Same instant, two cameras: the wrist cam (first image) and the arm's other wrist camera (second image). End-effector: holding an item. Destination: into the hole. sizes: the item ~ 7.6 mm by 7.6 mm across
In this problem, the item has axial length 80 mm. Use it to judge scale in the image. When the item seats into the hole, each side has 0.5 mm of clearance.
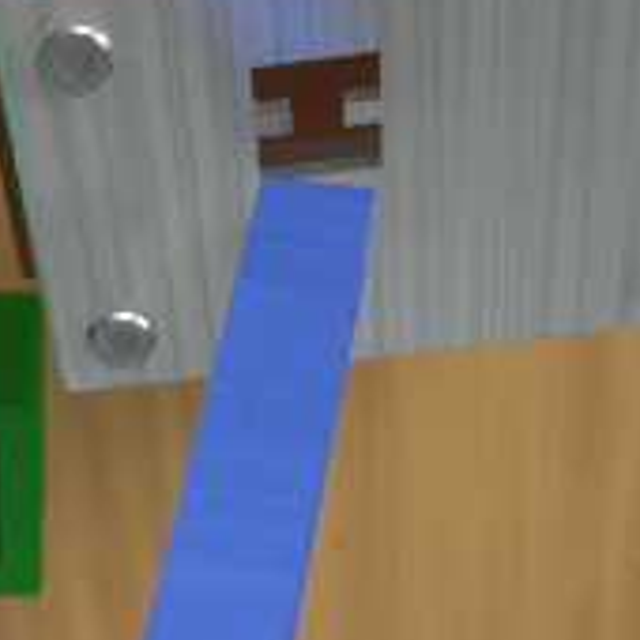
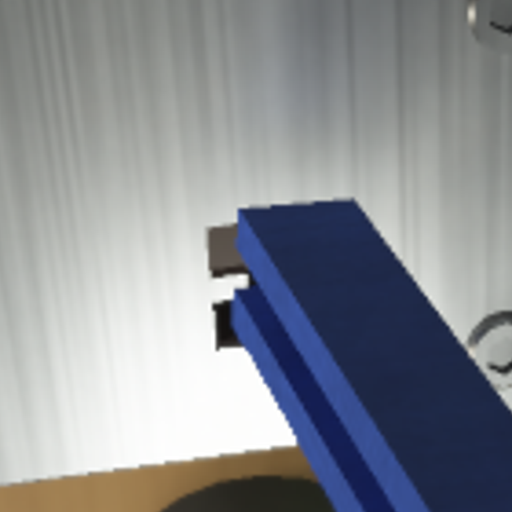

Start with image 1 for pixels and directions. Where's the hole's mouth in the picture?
(318, 118)
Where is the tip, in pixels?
(313, 231)
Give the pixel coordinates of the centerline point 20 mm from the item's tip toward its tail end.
(271, 417)
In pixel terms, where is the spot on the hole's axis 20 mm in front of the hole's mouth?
(336, 306)
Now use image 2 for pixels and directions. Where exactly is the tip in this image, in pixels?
(290, 261)
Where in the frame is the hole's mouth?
(273, 281)
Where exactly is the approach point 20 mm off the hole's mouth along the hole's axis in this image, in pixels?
(298, 412)
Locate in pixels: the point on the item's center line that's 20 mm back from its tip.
(384, 406)
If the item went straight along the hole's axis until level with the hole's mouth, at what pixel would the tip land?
(282, 222)
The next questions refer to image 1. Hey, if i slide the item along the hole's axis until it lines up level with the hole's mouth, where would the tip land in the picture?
(308, 171)
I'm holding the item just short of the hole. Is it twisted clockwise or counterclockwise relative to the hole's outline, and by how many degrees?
Clockwise, 8 degrees.
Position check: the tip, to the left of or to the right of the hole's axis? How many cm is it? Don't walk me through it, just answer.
left, 0.10 cm
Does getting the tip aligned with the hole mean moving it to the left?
no
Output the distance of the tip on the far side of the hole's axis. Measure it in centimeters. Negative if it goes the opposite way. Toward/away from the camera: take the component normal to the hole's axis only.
0.39
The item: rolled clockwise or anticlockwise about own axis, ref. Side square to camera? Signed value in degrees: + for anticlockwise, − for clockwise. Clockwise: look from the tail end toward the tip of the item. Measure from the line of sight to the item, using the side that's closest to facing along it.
6
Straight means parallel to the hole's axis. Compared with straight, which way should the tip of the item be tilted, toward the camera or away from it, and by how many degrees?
Toward the camera, 4°
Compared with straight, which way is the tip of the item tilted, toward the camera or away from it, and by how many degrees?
Away from the camera, 4°
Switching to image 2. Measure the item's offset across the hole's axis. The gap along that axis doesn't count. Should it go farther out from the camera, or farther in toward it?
Farther out from the camera, 3.7 mm.
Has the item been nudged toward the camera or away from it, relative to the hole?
Toward it
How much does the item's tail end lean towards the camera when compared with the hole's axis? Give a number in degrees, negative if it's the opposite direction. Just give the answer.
-5
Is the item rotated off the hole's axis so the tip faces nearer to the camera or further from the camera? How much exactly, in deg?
nearer, 5°
